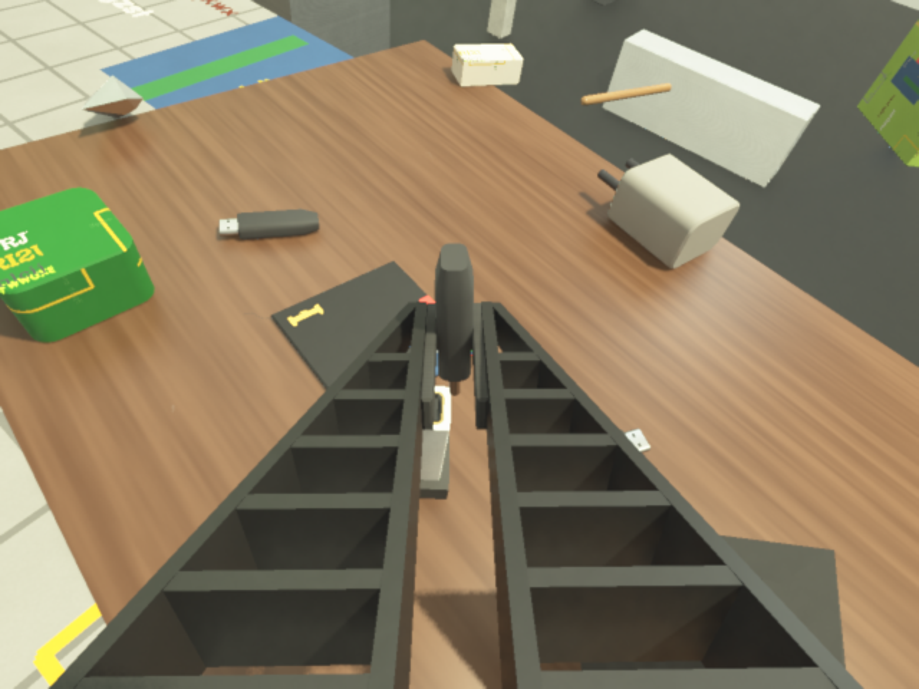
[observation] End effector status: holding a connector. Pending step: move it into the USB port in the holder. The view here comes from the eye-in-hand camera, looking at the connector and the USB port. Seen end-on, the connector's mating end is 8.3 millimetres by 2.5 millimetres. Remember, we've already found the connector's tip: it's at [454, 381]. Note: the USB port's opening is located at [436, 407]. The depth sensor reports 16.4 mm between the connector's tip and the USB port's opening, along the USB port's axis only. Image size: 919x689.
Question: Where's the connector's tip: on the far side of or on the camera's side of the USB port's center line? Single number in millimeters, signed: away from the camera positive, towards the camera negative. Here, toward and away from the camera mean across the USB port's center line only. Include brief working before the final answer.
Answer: Tip at [454, 381], USB port at [436, 407]
Gap along the axis ≈ 16.4 mm
Pushed straight in, it lands at [447, 418]
Its miss has a component of 9.0 px towards the camera
Scale that way ≈ 3.42 px/mm
Offset = 9.0 / 3.42 = 2.6 mm
Answer: -2.6
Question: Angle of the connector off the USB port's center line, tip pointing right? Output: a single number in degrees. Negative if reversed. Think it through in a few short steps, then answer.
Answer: Tip at [454, 381]
30 mm back along its center line: [454, 287]
If it were straight, that would be at [472, 288]
The difference has a component of 17.8 px left
At about 5.47 px/mm, that's 17.8 / 5.47 = 3.3 mm
Its rear end leans asin(3.3 / 30) = 6° that way, so its tip points right
Answer: 6
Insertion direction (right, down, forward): [-0.12, 0.61, 0.79]
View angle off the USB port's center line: 32°
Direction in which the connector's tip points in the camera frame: [-0.01, 0.61, 0.79]
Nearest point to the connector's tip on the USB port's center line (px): [442, 369]
